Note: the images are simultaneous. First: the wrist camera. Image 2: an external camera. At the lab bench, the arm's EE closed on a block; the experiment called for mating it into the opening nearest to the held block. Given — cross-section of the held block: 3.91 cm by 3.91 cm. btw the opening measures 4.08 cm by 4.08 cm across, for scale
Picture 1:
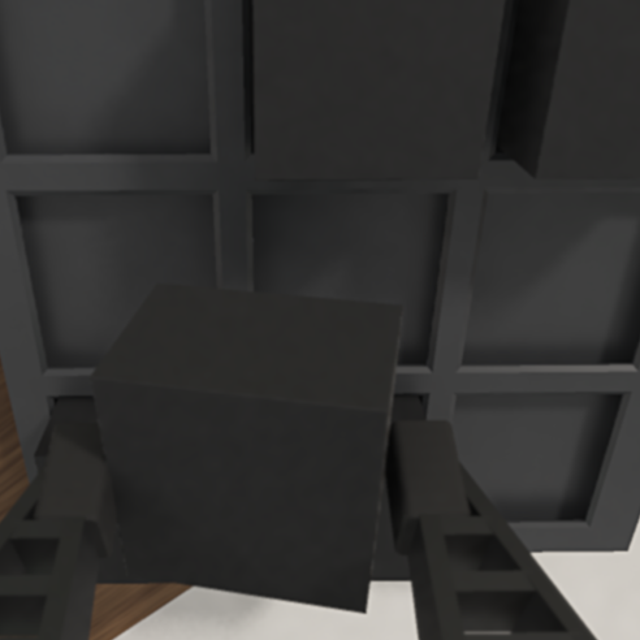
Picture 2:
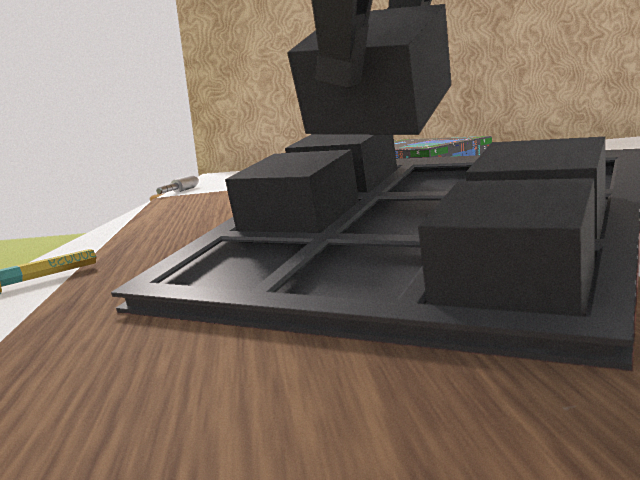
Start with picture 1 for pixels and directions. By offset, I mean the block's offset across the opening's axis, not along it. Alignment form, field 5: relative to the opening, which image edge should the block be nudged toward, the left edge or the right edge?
Right edge
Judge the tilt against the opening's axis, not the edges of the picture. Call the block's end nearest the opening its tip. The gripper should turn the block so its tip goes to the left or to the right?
So the tip goes to the left.
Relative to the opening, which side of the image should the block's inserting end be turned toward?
Left
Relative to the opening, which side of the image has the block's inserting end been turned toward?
Right
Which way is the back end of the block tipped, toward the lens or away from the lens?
Away from the lens
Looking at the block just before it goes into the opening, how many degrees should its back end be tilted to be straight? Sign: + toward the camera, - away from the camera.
+2°
